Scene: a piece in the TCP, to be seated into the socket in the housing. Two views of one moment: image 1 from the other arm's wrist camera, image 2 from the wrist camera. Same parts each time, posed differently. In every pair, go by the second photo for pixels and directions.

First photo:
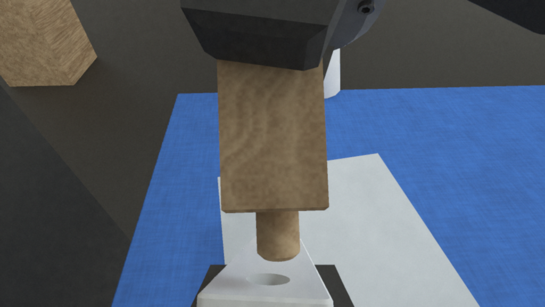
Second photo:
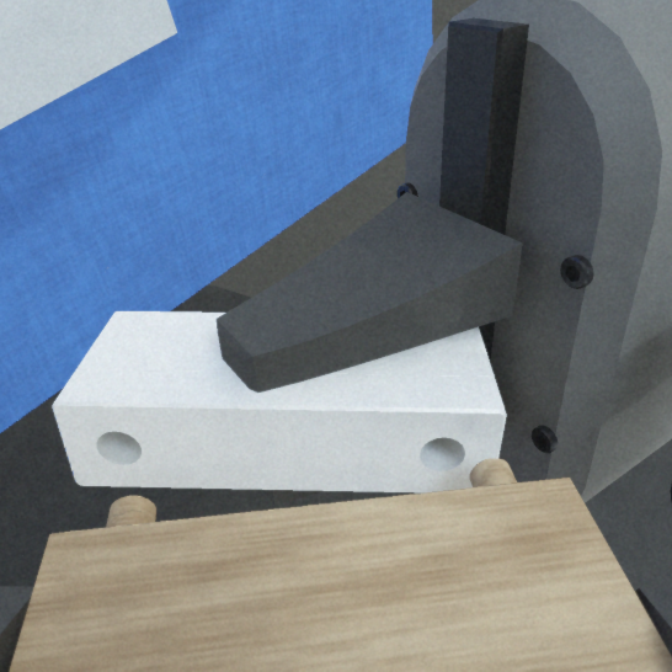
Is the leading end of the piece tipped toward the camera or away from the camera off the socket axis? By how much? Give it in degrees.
Toward, 2°
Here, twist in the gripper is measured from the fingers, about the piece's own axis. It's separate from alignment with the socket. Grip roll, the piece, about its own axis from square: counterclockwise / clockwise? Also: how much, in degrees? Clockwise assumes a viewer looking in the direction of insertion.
0°
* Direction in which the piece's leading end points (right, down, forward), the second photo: [-0.14, -0.56, 0.81]
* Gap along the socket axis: 7.7 mm

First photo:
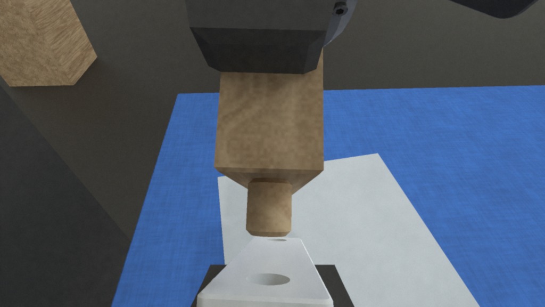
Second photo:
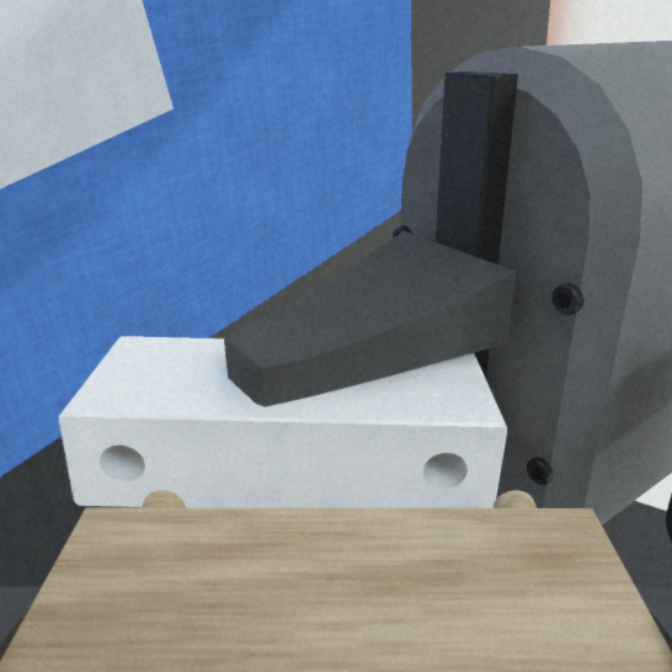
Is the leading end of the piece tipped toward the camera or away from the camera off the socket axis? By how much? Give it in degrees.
0°
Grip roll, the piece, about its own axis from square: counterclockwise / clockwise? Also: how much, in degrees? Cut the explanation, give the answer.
0°
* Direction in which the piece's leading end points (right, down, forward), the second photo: [0.00, -0.40, 0.92]
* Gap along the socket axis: 6.8 mm

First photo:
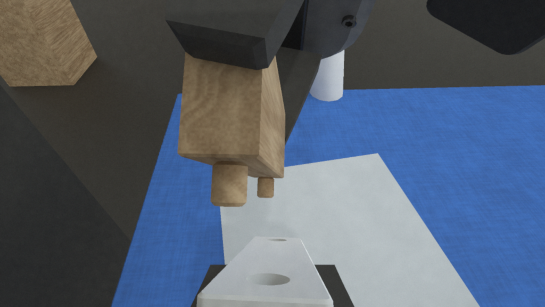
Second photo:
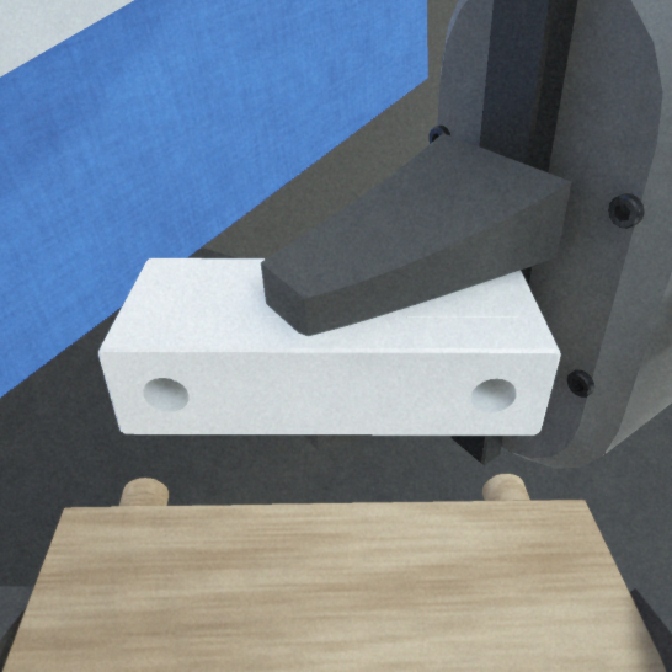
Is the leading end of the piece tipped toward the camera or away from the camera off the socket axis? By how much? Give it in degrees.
0°
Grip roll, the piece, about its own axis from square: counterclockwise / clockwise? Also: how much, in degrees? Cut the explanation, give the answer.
Clockwise, 3°
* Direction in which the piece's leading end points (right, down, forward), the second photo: [-0.06, -0.57, 0.82]
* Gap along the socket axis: 11.4 mm

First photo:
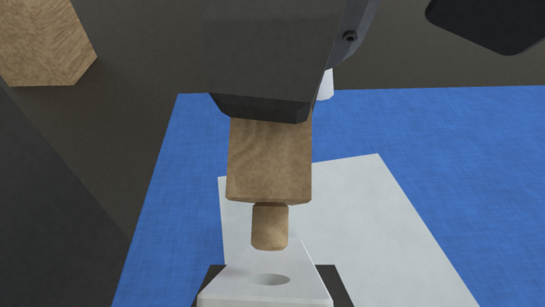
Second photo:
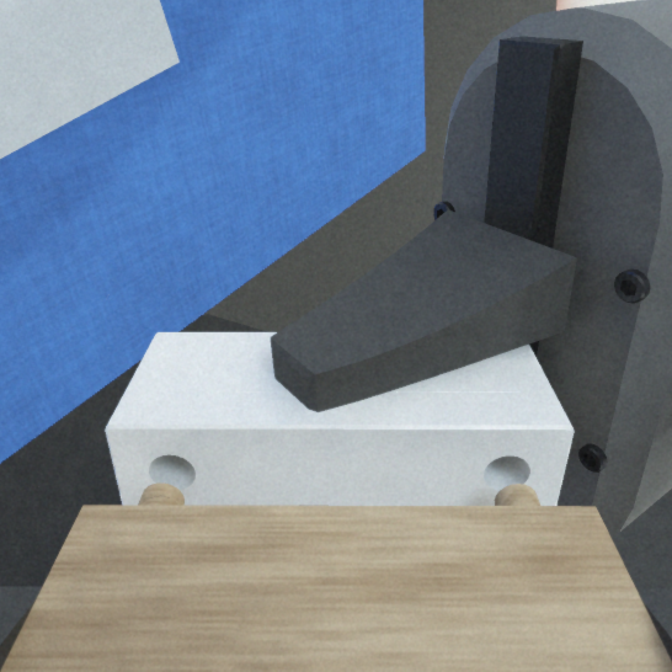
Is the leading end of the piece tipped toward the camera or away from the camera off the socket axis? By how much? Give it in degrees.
0°
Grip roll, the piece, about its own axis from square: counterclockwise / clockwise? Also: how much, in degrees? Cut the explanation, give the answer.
0°
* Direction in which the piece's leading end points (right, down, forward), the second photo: [0.00, -0.48, 0.88]
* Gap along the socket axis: 4.1 mm

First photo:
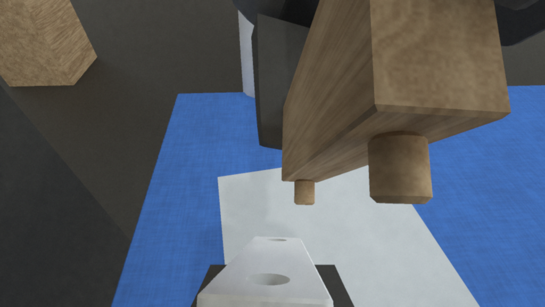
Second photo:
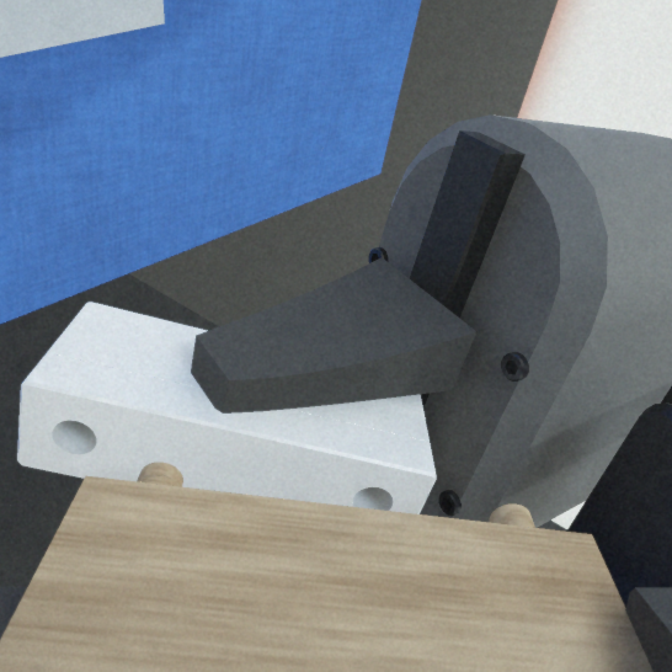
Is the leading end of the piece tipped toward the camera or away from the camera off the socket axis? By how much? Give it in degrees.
0°
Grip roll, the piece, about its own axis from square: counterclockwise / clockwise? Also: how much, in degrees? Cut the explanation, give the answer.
Clockwise, 9°
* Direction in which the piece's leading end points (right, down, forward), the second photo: [0.00, -0.48, 0.88]
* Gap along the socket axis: 10.8 mm
